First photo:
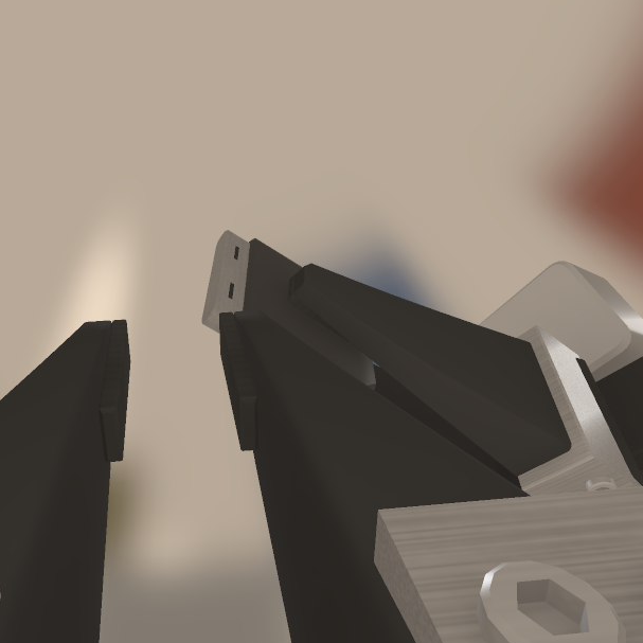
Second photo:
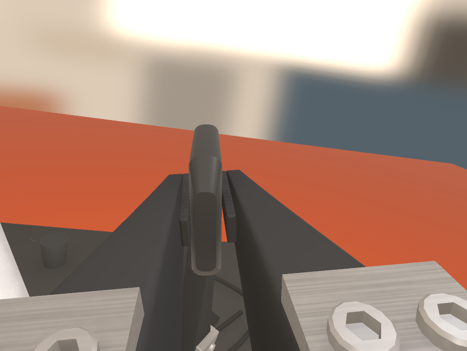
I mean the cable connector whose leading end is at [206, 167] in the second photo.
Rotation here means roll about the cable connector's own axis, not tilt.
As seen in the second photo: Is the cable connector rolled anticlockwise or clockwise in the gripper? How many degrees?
3 degrees clockwise
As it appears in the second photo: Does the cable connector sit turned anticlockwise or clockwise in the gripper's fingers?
Clockwise
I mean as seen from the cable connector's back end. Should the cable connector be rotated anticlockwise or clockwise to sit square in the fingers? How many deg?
3 degrees anticlockwise
